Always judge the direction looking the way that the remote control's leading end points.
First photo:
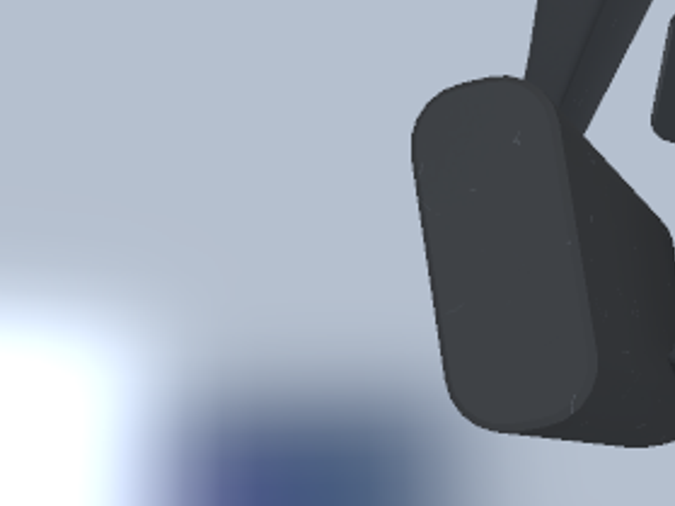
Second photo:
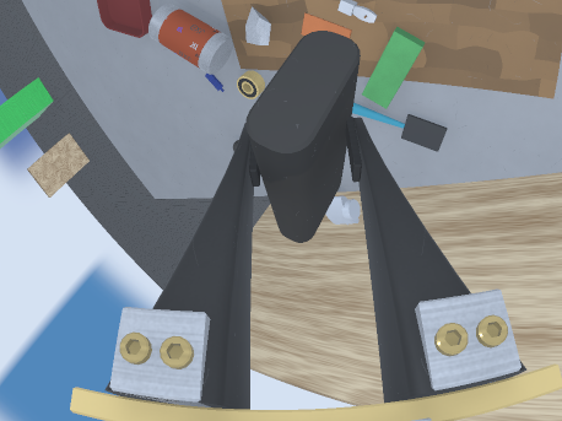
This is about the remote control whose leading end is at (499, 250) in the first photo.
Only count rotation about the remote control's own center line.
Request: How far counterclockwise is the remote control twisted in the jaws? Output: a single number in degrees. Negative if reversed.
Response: -30.1

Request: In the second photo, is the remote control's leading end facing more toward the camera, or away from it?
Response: Away

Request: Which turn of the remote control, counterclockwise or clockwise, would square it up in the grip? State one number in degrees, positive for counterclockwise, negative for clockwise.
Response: 30.1
